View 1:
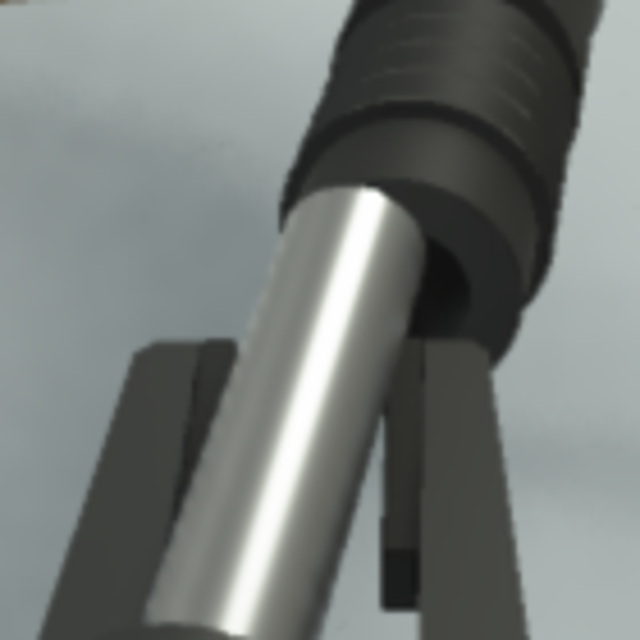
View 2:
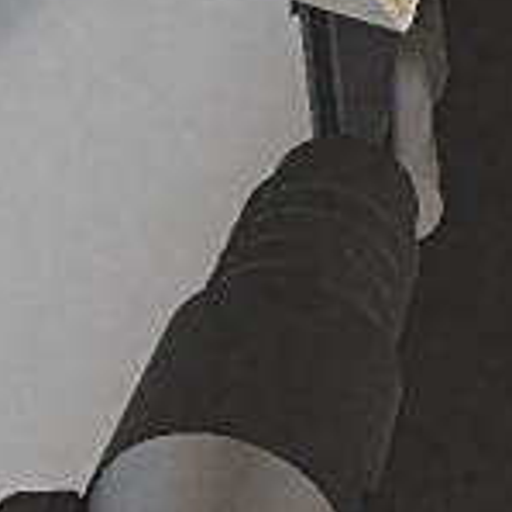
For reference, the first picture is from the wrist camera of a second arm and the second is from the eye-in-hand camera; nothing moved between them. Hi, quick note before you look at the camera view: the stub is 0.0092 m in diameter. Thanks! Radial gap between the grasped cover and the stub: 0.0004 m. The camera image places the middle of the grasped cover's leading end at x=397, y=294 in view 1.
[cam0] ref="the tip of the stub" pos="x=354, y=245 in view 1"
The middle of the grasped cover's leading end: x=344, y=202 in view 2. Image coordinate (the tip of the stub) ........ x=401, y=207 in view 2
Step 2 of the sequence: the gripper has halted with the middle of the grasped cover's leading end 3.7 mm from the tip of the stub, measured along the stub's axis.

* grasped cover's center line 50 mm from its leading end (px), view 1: x=478, y=10
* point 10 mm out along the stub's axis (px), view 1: x=384, y=153
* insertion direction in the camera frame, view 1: [-0.16, 0.49, -0.86]
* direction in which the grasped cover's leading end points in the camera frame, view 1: [-0.12, 0.32, -0.94]
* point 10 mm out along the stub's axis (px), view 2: x=404, y=251
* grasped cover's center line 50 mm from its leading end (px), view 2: x=235, y=489
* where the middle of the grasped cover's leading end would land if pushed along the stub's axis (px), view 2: x=343, y=186
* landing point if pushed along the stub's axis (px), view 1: x=387, y=330
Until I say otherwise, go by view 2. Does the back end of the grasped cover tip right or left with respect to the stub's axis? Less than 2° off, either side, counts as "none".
left
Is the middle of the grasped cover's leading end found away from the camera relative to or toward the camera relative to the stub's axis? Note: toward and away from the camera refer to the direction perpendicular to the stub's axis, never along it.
toward
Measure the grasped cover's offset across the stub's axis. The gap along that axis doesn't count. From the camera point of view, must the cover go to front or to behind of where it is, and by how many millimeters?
To behind, 3 mm
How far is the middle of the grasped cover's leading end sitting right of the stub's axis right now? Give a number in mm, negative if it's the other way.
-6
